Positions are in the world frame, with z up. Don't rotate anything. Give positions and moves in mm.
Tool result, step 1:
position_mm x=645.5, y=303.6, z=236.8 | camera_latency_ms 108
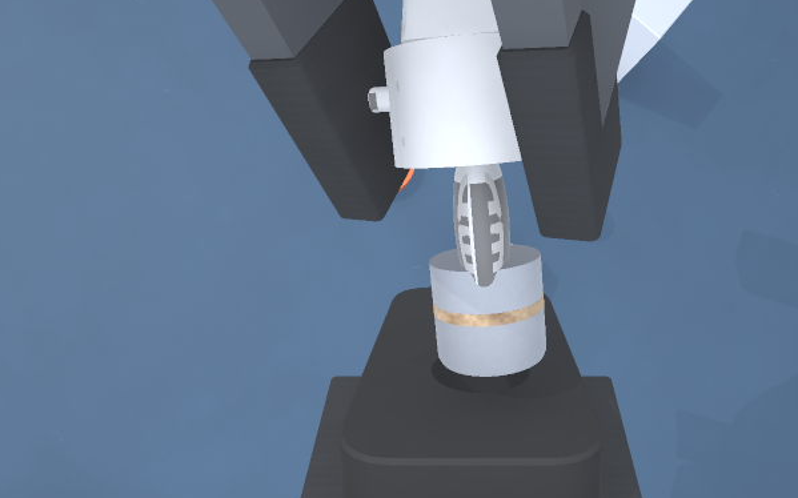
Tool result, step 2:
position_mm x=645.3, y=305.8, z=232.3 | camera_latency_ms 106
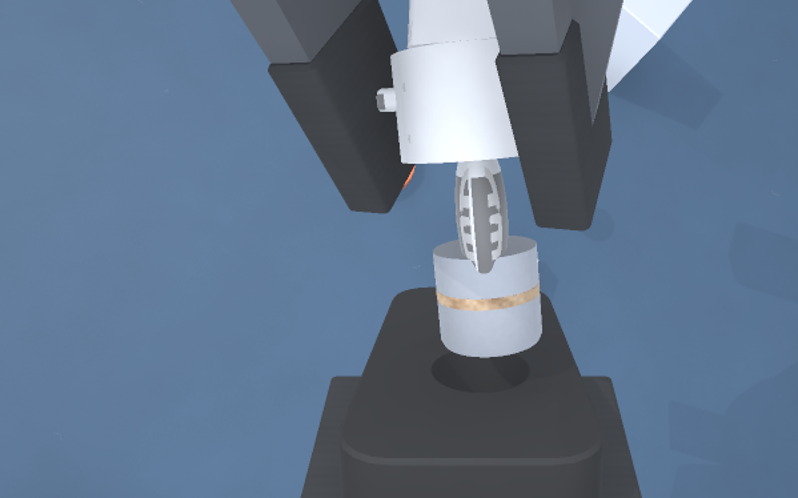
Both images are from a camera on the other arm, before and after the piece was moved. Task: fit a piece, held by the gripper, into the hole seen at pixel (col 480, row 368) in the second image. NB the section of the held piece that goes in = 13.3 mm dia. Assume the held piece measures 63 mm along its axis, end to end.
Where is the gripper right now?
x=645.3, y=305.8, z=232.3
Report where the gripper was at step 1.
x=645.5, y=303.6, z=236.8
